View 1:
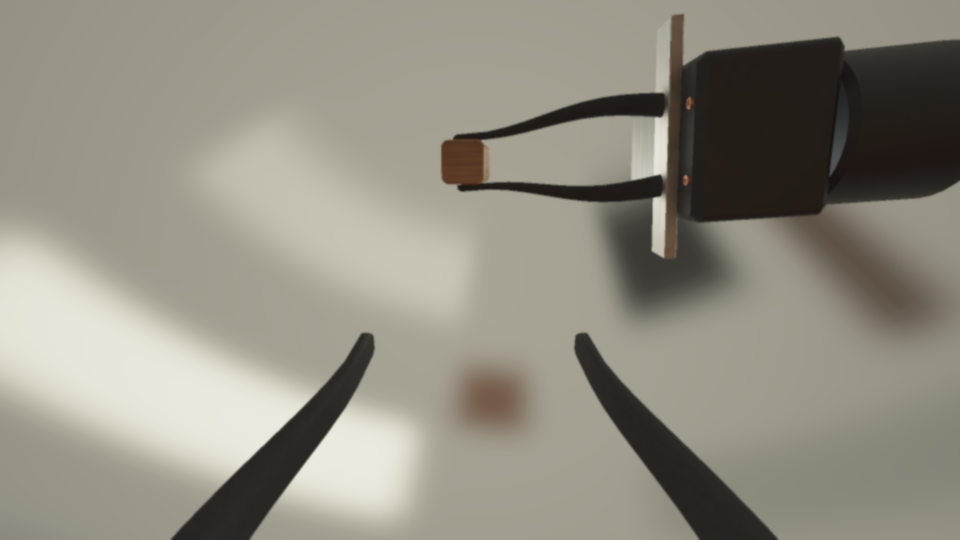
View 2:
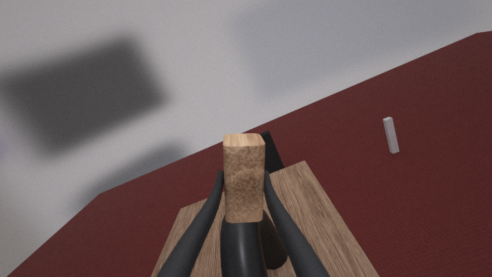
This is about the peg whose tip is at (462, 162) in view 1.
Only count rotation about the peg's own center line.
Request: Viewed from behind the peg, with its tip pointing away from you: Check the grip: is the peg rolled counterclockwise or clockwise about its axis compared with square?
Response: Counterclockwise

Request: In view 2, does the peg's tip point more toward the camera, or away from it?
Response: Away

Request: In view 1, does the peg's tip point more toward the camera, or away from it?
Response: Toward
